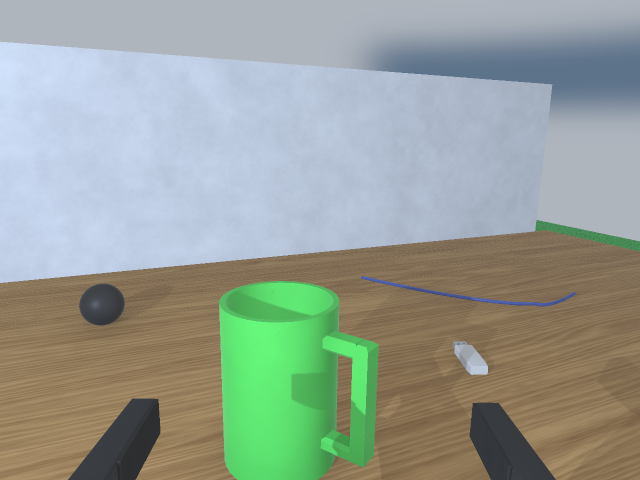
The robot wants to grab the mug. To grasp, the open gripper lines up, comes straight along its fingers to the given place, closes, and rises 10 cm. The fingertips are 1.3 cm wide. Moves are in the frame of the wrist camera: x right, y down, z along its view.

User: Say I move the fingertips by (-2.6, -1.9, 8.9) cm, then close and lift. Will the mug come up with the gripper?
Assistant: No
